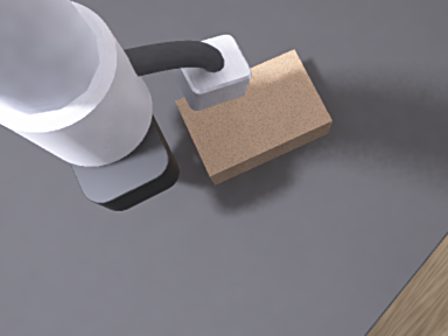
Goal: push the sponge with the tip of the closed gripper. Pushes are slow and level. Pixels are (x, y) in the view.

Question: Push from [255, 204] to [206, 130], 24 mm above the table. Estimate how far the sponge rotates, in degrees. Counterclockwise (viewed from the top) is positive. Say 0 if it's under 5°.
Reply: -35

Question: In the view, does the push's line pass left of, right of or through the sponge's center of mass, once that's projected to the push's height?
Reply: Left of it

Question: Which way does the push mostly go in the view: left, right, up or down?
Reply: up
